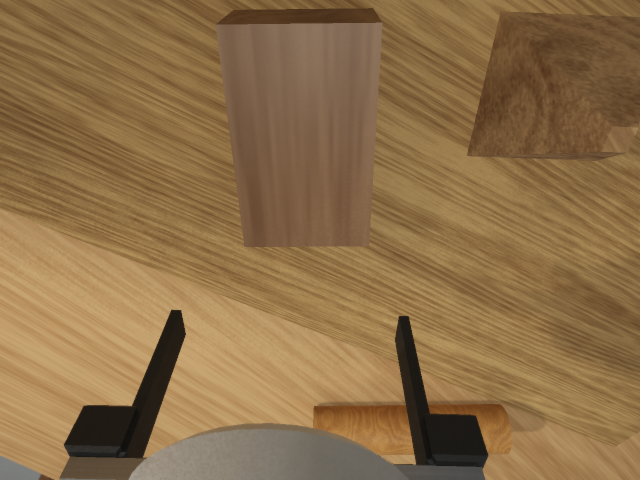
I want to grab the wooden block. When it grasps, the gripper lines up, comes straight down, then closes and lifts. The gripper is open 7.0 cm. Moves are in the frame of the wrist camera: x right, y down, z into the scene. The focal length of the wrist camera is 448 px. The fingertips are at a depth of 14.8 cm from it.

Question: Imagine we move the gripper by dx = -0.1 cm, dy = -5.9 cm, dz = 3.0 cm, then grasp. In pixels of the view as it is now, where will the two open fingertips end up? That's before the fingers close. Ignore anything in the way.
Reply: [203, 158] and [380, 163]

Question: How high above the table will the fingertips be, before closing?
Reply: 1.6 cm

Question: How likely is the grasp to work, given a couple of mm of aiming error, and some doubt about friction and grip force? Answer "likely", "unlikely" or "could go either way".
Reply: likely

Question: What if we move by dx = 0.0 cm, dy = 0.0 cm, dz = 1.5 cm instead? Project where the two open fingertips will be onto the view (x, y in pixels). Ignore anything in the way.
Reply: [196, 313] and [389, 318]

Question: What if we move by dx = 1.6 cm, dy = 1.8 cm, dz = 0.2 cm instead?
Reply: [233, 372] and [443, 378]

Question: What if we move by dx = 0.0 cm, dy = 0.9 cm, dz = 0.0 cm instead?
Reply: [184, 347] and [396, 353]

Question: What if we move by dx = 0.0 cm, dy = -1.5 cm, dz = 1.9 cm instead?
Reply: [199, 271] and [387, 276]
